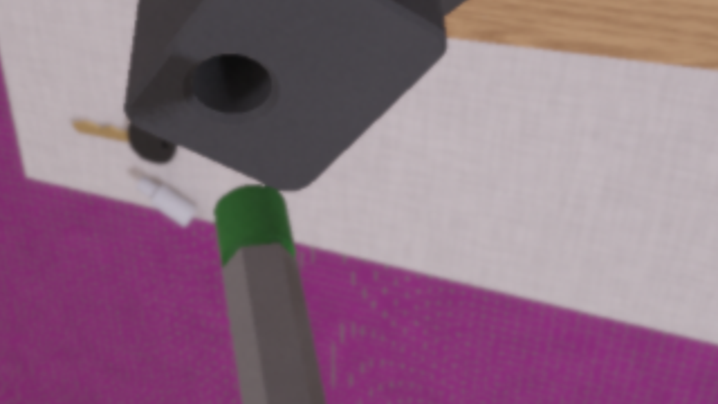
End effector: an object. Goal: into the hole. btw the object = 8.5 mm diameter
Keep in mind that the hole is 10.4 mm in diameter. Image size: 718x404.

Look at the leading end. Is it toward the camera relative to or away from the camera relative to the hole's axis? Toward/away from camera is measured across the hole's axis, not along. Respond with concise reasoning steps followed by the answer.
Leading end at [248, 202], hole at [231, 89]
Gap along the axis ≈ 20.7 mm
Pushed straight in, it lands at [253, 78]
Its miss has a component of 12.3 px toward the camera
Scale that way ≈ 5.81 px/mm
Offset = 12.3 / 5.81 = 2.1 mm
Answer: Toward
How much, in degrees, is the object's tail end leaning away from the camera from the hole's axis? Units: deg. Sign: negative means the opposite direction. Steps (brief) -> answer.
If it were straight, the object would be seen about 49° from end-on
It's seen about 50° from end-on
Its tail end leans 50 - 49 = 1° away from the camera, so its leading end points toward the camera
Answer: 1
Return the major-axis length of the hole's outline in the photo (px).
81 px
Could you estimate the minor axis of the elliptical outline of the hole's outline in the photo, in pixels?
59 px
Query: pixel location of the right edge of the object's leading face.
[276, 200]
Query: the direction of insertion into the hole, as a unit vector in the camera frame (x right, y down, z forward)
[0.00, -0.78, 0.62]
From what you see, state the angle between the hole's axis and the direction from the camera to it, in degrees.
43°
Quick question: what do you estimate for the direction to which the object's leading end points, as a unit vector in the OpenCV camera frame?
[-0.16, -0.79, 0.60]
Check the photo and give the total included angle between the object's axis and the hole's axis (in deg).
9°
